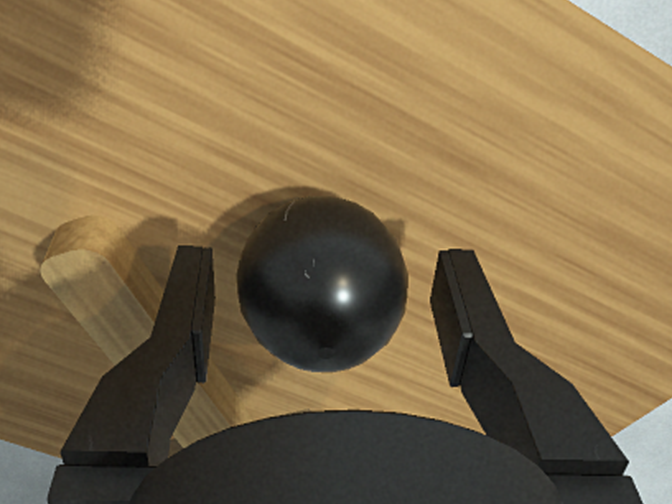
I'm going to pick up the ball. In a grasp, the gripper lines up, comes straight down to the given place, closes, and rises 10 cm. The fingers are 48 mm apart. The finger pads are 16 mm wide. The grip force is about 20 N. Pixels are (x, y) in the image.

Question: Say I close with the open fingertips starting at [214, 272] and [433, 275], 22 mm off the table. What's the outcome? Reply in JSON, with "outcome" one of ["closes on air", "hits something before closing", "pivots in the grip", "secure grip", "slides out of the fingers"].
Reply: {"outcome": "secure grip"}
